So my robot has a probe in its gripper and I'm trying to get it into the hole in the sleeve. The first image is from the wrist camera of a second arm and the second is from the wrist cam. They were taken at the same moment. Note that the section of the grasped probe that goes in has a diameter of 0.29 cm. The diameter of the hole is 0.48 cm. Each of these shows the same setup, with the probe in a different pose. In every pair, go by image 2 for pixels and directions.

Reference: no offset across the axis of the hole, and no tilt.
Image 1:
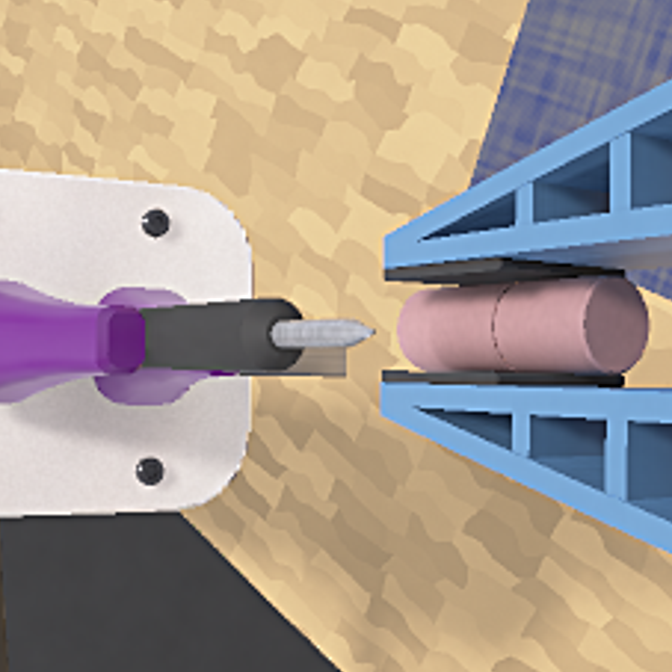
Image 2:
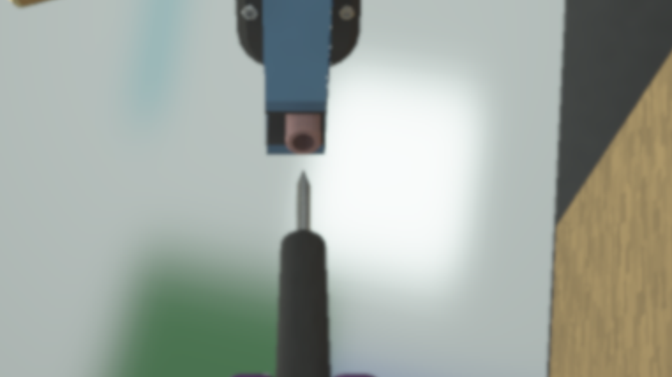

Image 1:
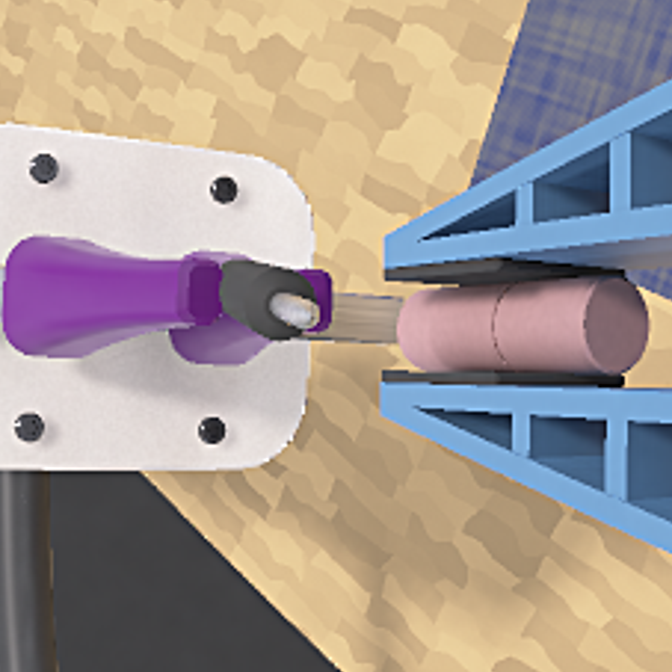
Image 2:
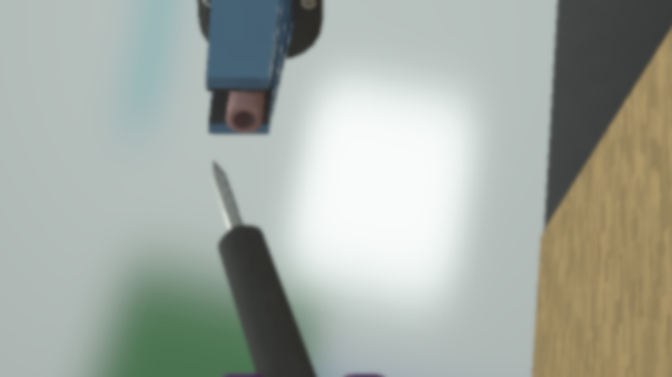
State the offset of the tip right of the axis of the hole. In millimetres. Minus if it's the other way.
-5

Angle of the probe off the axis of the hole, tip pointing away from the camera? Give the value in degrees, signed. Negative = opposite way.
-4

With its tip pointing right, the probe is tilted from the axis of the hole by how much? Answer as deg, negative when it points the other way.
-20

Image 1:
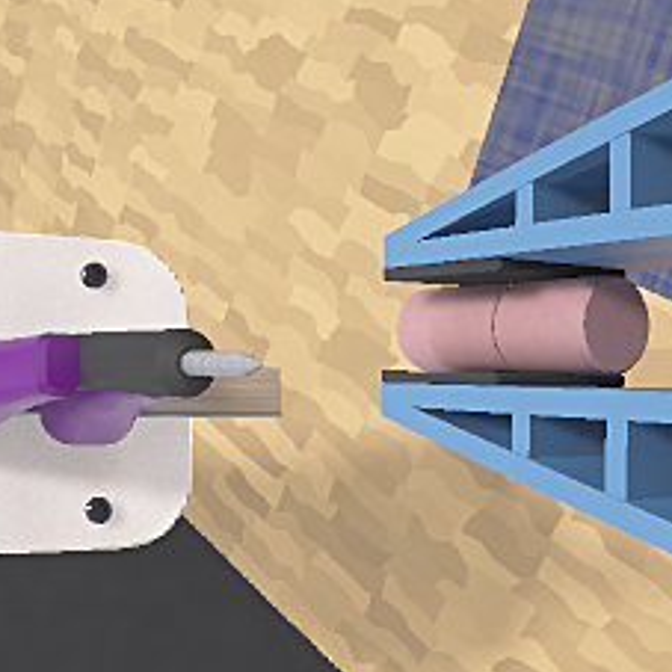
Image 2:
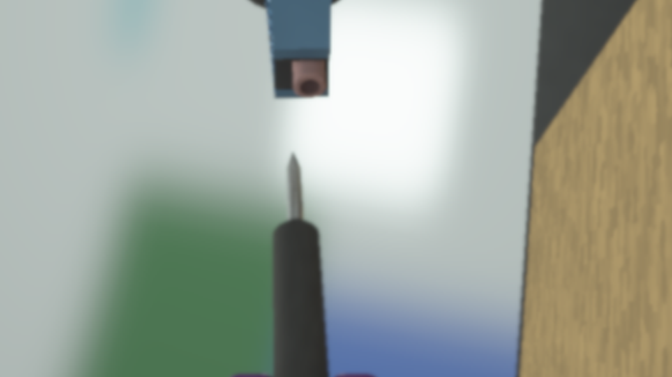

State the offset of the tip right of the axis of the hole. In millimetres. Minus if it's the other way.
-4

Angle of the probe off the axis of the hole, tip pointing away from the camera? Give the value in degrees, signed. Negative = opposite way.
0

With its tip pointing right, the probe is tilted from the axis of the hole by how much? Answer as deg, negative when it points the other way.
-1

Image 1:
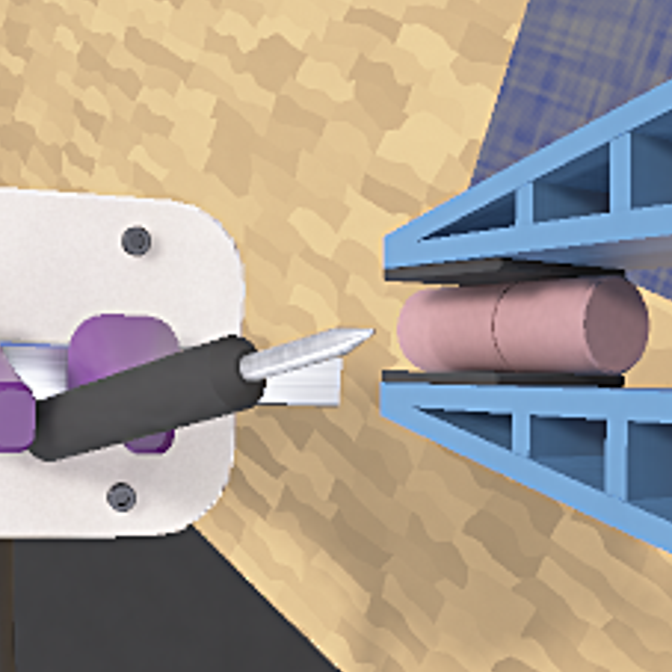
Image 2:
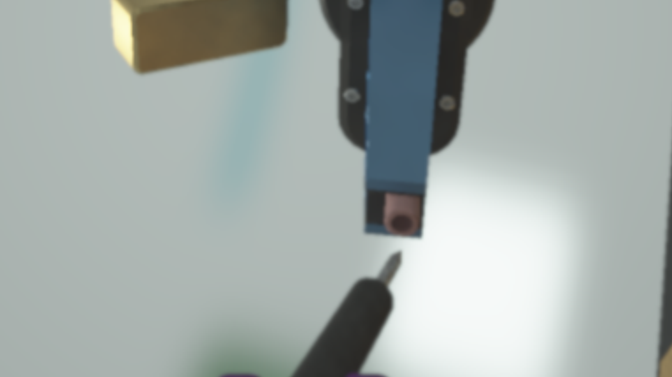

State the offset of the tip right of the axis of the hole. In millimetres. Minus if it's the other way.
0

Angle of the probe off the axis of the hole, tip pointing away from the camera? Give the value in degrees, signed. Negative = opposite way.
13

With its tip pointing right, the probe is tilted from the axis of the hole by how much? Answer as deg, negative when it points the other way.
14
